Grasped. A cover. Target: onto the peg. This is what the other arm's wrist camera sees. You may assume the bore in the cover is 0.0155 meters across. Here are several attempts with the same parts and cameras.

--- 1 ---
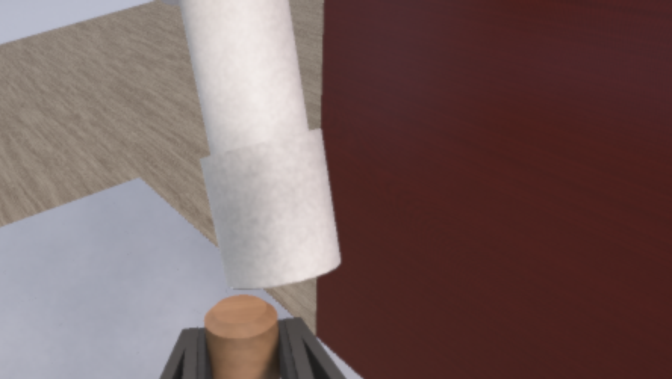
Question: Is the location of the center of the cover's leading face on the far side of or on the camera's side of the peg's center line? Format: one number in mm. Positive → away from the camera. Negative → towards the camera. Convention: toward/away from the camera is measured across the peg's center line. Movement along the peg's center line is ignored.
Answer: +2

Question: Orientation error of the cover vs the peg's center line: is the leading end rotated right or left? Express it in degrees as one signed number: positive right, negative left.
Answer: +7.0

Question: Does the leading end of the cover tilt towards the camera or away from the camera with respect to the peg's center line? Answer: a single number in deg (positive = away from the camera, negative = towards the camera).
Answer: -18.2

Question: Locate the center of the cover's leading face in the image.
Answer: (282, 273)

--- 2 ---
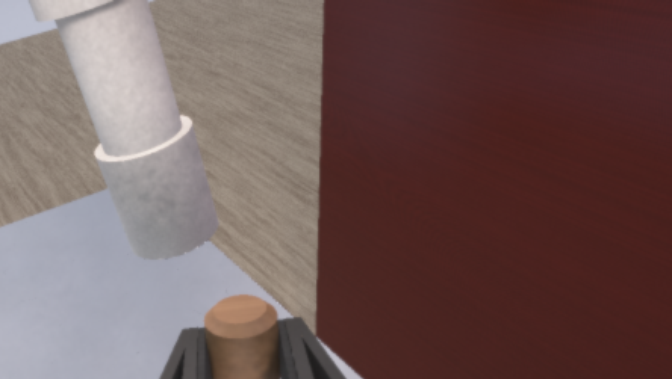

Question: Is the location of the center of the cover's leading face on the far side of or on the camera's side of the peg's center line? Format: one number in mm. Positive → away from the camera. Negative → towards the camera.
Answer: +31

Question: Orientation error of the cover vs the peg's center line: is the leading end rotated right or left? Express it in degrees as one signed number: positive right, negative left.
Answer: +8.1

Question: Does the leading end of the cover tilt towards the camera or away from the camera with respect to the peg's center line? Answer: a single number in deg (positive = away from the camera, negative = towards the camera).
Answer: +3.4

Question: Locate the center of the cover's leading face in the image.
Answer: (174, 234)

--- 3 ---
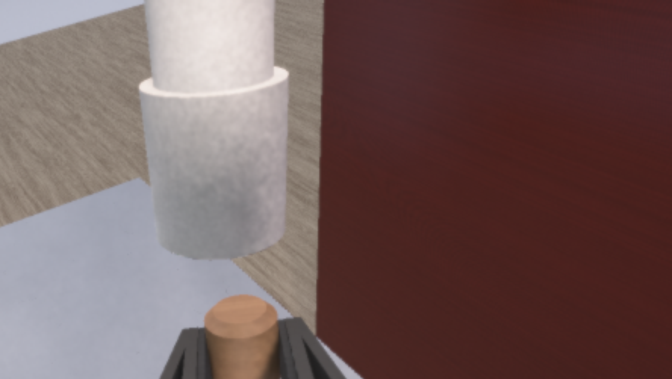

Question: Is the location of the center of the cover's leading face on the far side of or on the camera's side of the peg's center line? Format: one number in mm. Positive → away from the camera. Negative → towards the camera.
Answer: -5

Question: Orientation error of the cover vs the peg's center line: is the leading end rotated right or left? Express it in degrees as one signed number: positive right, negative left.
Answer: -3.1

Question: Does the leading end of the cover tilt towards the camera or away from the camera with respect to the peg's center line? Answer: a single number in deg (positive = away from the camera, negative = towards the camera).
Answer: -0.7

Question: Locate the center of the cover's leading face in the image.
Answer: (220, 231)

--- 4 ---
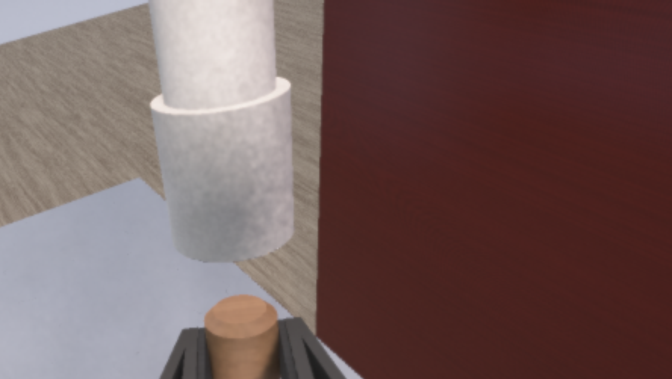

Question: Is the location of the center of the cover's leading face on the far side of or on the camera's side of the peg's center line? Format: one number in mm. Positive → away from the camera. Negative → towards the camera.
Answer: 0

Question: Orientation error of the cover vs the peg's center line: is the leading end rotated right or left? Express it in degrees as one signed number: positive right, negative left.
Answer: 0.0

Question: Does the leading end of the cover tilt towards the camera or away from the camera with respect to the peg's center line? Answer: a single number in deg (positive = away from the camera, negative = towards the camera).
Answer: 0.0

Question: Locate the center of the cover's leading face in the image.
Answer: (232, 234)

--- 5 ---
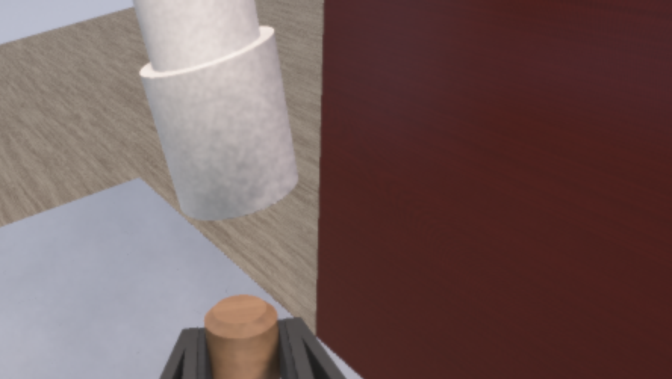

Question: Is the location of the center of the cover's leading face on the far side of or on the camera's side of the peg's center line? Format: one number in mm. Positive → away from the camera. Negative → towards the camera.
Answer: +6

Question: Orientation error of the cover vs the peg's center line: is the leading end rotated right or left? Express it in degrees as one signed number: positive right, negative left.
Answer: +8.0

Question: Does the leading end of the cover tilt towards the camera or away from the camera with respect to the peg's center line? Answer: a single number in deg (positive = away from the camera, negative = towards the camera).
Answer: +1.5

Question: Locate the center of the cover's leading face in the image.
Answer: (238, 191)

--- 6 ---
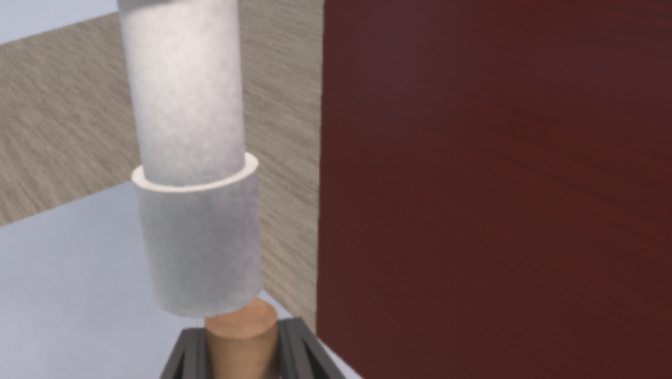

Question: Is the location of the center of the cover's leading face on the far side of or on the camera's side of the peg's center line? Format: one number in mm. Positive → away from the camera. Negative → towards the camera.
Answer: +2

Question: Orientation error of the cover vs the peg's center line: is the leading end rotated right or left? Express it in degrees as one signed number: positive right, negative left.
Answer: -1.4

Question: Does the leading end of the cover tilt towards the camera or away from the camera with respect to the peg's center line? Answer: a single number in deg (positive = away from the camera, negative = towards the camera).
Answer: -0.5

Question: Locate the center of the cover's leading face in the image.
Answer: (206, 288)
